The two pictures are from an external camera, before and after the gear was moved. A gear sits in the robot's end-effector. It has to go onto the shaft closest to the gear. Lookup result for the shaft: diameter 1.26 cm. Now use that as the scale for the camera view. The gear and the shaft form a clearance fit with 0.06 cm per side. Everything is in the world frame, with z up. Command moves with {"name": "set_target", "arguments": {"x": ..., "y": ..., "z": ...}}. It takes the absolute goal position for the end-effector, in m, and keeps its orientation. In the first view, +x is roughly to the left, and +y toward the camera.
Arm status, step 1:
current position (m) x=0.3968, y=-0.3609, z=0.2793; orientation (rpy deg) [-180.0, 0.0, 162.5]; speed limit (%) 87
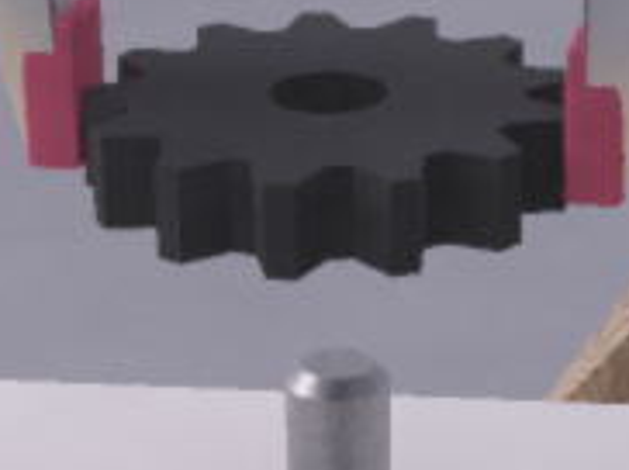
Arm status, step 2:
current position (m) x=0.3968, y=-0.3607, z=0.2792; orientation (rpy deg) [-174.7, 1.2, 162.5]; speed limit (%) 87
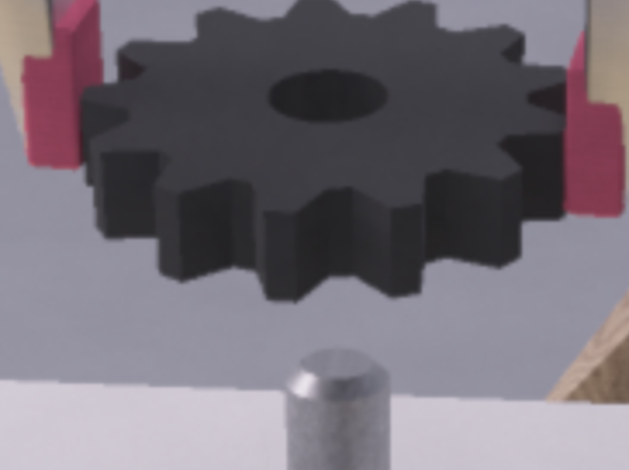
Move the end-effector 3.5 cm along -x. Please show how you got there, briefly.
Now at x=0.3968, y=-0.3607, z=0.2792
Move by x=-0.0350, y=0.0000, z=0.0000
x: 0.3968 - 0.0350 = 0.3618
y: -0.3607 + 0.0000 = -0.3607
z: 0.2792 + 0.0000 = 0.2792
So: {"name": "set_target", "arguments": {"x": 0.3618, "y": -0.3607, "z": 0.2792}}
